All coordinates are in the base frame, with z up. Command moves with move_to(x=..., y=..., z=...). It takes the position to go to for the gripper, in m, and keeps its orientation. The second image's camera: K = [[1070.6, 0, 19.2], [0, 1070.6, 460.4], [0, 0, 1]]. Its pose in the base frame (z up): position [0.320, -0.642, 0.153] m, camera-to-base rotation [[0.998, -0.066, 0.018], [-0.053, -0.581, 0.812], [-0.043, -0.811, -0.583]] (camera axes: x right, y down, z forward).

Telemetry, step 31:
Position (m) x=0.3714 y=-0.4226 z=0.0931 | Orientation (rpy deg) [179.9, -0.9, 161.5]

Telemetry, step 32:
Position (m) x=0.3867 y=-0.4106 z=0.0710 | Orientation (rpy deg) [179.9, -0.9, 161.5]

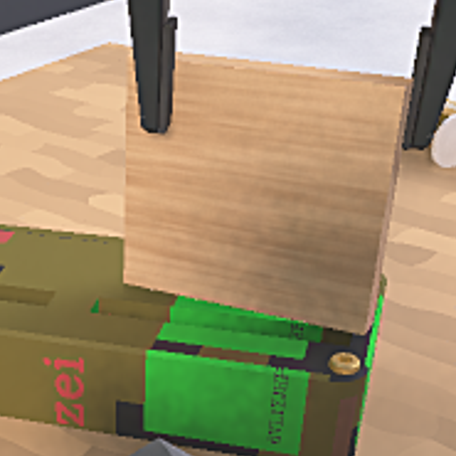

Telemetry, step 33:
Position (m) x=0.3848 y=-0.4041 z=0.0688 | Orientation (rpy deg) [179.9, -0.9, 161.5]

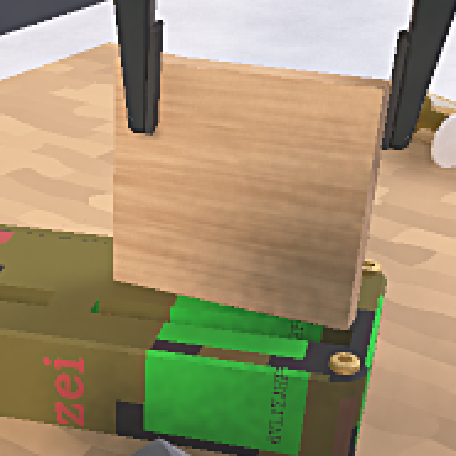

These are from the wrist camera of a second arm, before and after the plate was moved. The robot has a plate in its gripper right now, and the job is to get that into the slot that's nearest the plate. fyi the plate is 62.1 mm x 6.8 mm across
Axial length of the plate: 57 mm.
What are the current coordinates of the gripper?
x=0.3848 y=-0.4041 z=0.0688
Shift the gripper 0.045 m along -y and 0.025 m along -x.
move_to(x=0.3598, y=-0.4491, z=0.0688)
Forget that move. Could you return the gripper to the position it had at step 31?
move_to(x=0.3714, y=-0.4226, z=0.0931)
